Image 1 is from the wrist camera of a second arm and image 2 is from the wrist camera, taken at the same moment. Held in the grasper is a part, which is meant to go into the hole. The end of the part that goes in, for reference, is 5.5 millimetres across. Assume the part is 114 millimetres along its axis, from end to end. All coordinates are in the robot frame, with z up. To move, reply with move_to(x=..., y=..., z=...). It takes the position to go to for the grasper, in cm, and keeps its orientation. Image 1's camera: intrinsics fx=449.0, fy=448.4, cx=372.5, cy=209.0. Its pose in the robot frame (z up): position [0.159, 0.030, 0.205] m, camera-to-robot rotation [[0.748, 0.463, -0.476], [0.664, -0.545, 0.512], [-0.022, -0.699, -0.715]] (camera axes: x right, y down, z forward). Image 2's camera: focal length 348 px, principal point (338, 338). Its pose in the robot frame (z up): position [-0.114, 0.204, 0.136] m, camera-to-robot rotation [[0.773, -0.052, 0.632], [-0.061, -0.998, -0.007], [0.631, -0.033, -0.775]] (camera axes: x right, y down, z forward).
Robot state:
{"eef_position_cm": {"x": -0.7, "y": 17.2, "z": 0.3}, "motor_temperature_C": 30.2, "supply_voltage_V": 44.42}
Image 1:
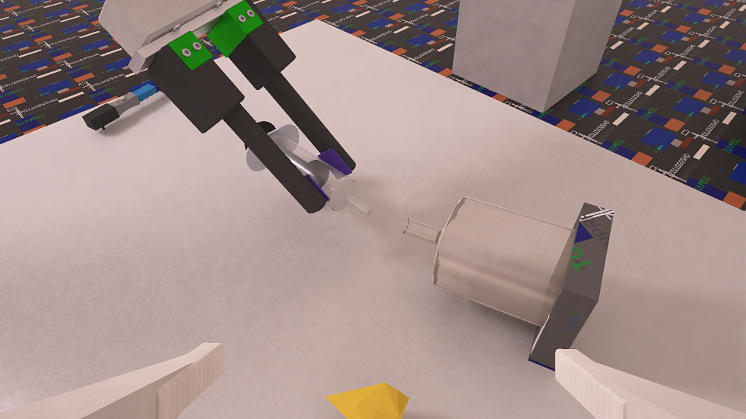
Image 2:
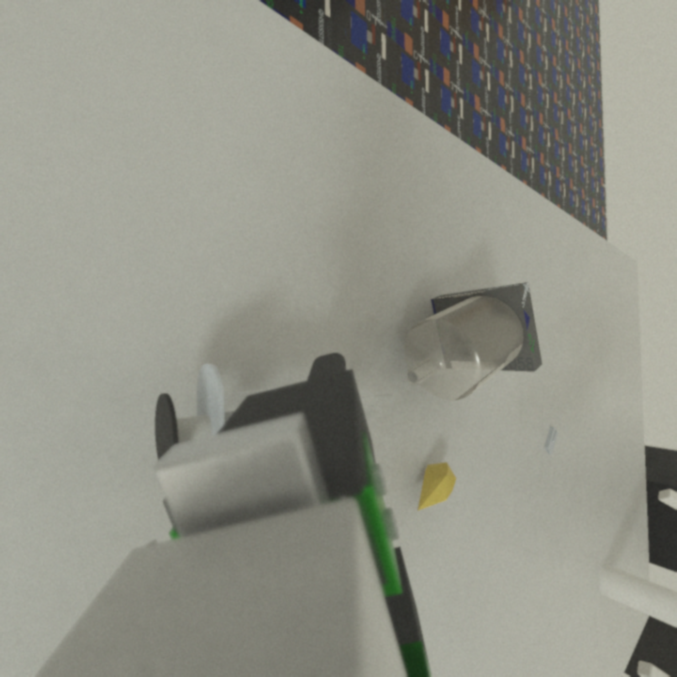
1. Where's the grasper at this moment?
{"x": -0.7, "y": 17.2, "z": 0.3}

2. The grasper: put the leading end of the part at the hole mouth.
move_to(x=1.5, y=18.0, z=0.0)
